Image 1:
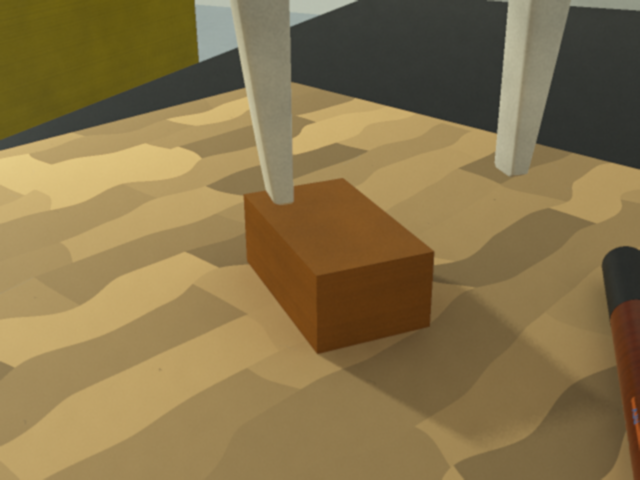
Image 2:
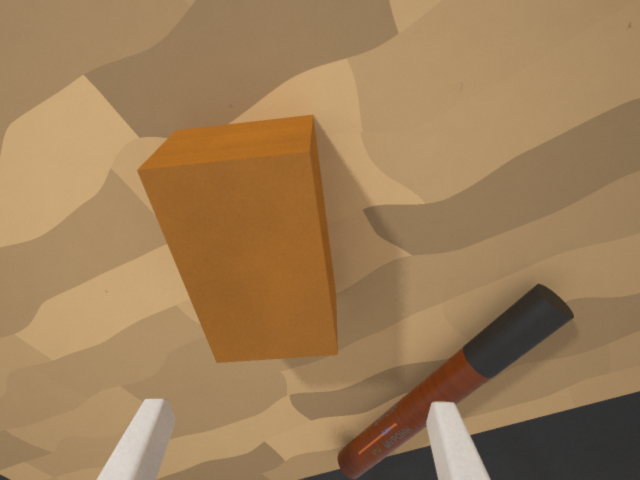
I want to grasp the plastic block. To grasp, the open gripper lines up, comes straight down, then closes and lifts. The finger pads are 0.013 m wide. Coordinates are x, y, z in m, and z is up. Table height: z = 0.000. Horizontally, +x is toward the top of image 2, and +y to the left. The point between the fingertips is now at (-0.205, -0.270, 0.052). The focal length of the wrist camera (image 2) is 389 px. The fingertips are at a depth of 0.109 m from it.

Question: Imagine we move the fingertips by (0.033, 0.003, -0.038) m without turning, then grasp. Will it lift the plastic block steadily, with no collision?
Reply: Yes

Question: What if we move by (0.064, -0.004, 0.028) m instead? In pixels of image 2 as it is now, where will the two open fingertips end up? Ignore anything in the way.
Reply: (23, 325) and (584, 330)

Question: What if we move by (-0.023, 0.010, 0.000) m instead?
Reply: (157, 451) and (386, 454)
